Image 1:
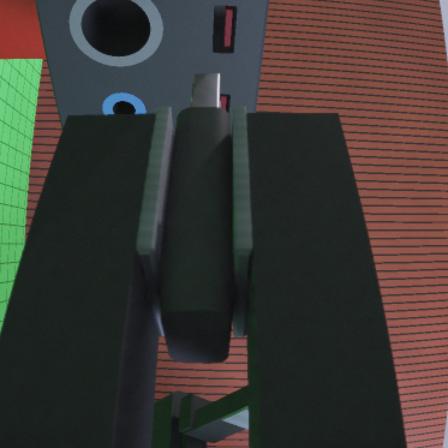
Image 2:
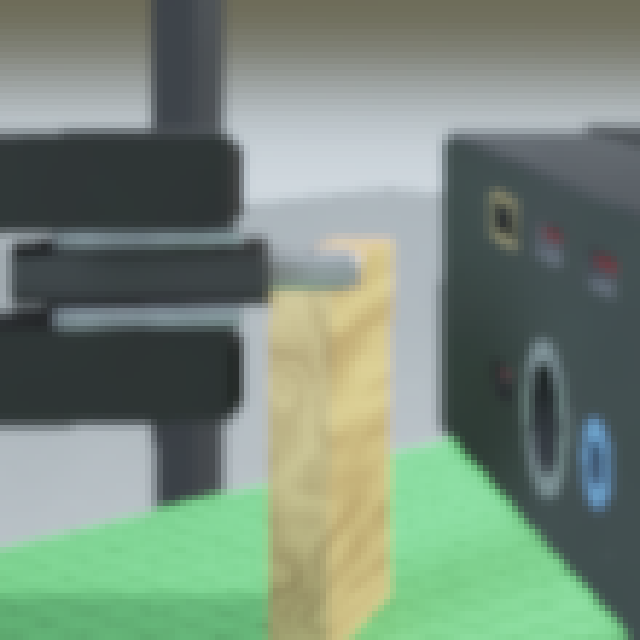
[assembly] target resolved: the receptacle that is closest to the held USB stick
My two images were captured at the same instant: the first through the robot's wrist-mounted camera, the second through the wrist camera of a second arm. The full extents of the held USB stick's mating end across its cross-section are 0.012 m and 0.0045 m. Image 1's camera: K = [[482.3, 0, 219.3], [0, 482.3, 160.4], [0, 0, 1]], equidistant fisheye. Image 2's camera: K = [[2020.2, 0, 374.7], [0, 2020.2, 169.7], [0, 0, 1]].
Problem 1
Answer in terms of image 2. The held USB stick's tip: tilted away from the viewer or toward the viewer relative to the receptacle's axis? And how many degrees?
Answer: 4 degrees toward
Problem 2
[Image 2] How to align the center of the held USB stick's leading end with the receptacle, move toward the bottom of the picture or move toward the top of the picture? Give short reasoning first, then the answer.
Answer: Tip at (355, 268), receptacle at (548, 243)
Gap along the axis ≈ 26.6 mm
Pushed straight in, it lands at (546, 264)
Its miss has a component of 20.7 px toward the bottom of the picture
Scale that way ≈ 7.29 px/mm
Offset = 20.7 / 7.29 = 2.8 mm
Final answer: up
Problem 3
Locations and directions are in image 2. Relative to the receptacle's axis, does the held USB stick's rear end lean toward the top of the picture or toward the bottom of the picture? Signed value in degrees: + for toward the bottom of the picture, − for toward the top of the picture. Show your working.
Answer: Tip at (355, 268)
30 mm back along its center line: (131, 271)
If it were straight, that would be at (132, 272)
The difference has a component of 1.6 px toward the top of the picture
At about 7.53 px/mm, that's 1.6 / 7.53 = 0.2 mm
Its rear end leans asin(0.2 / 30) = 0° that way
Final answer: 0
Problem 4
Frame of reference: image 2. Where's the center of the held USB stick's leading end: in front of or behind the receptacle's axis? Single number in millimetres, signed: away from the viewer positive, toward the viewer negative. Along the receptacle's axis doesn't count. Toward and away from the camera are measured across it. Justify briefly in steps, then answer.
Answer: Image 2: tip at (355, 268), receptacle at (548, 243)
Image 1: tip at (207, 101), receptacle at (224, 30)
Let g be the gap along the axis, d the offset away from image 2's camera, and s the offset downward in image 2
s ≈ 2.8 mm
In image 2 it looks 26.0 mm out along the axis: 0.96 g + 0.27 d = 26.0
In image 1 it looks 12.7 mm out along the axis: 0.51 g - 0.86 d + 0.09 s = 12.7
Solving: g = 26.7 mm, d = 1.4 mm
Final answer: 1.4
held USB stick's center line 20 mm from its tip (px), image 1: (203, 180)
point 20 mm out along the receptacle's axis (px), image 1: (224, 83)
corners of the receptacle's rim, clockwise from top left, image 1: (214, 5), (237, 6), (233, 53), (212, 52)
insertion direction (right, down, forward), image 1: [0.01, -0.72, 0.69]
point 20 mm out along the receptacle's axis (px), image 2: (405, 246)
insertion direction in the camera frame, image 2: [0.98, -0.01, 0.18]
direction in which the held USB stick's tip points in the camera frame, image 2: [0.99, -0.01, 0.12]
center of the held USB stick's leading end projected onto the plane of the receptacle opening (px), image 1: (210, 26)
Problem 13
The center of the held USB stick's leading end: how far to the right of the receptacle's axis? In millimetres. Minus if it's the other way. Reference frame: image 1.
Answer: -3.0
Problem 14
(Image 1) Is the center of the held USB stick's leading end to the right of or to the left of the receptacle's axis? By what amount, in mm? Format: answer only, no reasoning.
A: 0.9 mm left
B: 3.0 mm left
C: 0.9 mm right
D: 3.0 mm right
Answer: B
